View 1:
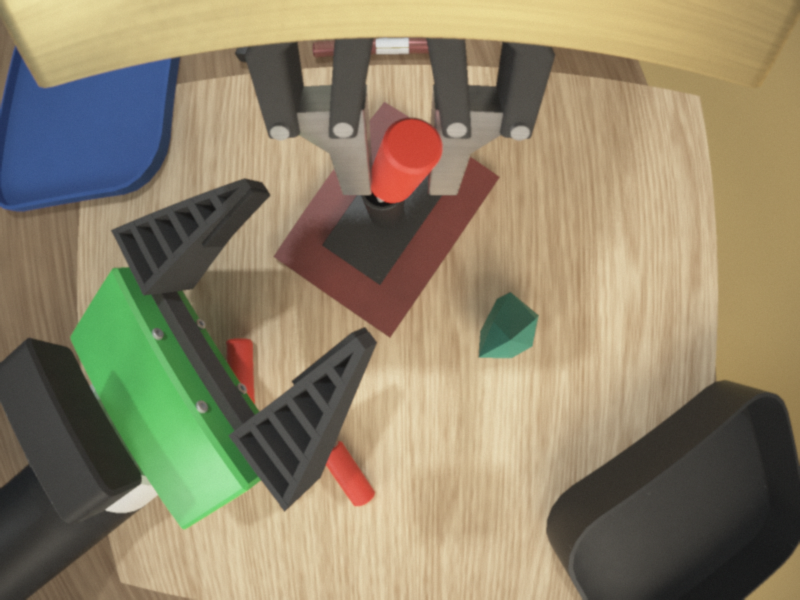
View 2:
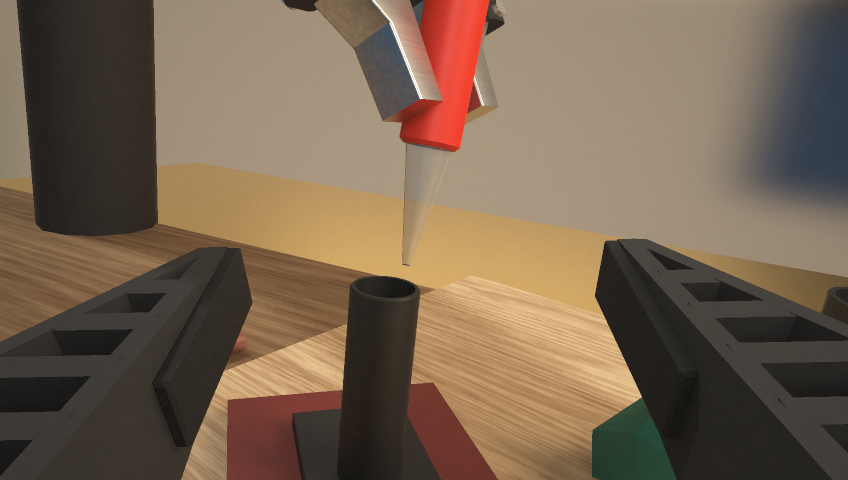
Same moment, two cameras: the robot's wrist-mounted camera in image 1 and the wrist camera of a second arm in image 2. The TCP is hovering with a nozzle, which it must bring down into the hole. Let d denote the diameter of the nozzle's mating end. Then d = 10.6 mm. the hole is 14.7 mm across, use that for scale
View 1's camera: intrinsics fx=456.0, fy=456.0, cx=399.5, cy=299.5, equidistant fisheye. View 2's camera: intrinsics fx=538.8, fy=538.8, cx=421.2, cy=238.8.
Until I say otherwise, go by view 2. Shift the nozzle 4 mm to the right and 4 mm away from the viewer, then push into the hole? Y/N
No. That move goes the wrong way. Tilt the nozzle's back end 5.3° to the left and 7.6° toward the viewer, pivoting on its tip. Move the nozzle 4 mm to the left and 4 mm away from the viewer. Then slide it straight in.
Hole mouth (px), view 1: (382, 187)
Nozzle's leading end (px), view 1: (380, 199)
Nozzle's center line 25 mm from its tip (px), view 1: (390, 182)
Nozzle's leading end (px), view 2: (406, 264)
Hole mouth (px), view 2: (385, 286)
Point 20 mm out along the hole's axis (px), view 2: (392, 206)
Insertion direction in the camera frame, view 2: [-0.10, 0.96, 0.25]
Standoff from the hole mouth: 7 mm
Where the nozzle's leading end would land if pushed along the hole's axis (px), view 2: (403, 293)
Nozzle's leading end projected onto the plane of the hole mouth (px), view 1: (381, 202)
